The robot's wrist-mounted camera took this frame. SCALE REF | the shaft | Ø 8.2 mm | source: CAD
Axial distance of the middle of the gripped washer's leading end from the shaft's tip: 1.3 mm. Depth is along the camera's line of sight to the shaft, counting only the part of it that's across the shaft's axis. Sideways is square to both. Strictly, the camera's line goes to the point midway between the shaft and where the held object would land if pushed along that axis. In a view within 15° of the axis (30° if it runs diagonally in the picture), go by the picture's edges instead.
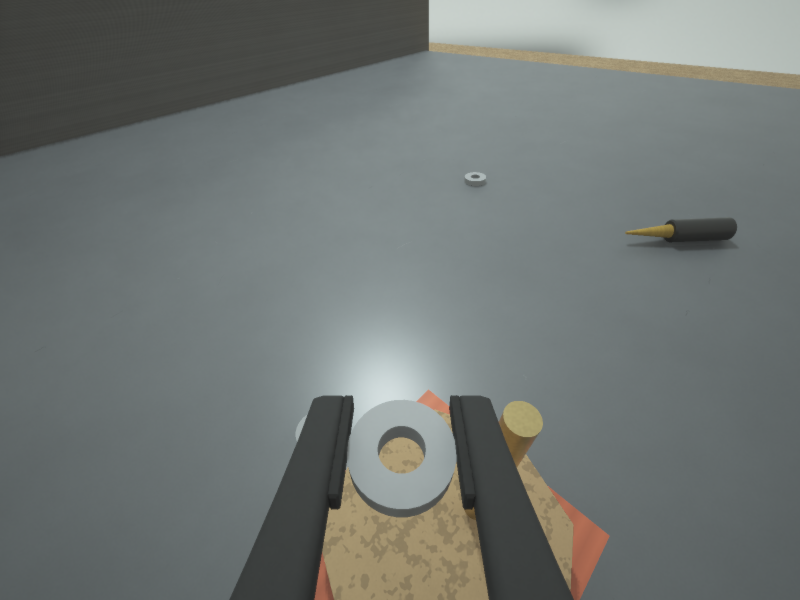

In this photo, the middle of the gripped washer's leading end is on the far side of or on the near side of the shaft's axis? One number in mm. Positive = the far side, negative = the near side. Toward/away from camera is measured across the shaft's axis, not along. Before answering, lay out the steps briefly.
Leading end at [401, 459], shaft at [522, 418]
Gap along the axis ≈ 1.3 mm
Pushed straight on, it lands at [401, 462]
Its miss has a component of 87.3 px to the near side
Scale that way ≈ 4.65 px/mm
Offset = 87.3 / 4.65 = 18.8 mm
Final answer: -18.8
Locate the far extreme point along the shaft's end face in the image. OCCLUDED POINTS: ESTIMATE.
[526, 402]
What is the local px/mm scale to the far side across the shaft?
4.2
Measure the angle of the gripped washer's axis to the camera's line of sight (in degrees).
22 degrees
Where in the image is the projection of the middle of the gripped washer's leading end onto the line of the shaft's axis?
[524, 415]
